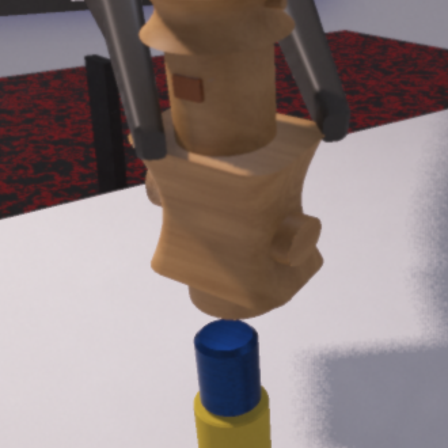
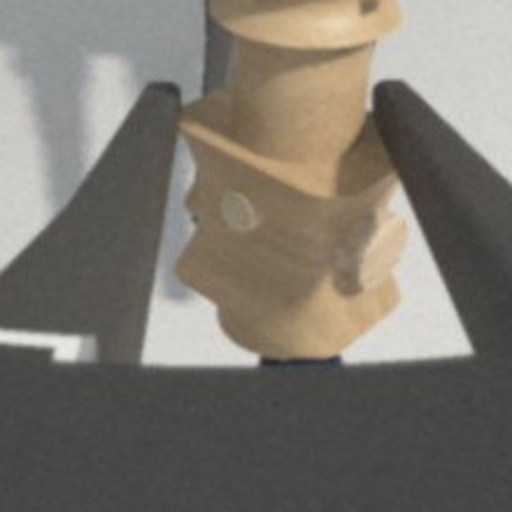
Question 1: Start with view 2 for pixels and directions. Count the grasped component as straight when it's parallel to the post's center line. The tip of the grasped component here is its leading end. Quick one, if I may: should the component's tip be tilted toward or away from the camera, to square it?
Away

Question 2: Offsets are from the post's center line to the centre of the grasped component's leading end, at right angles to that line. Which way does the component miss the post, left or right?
left
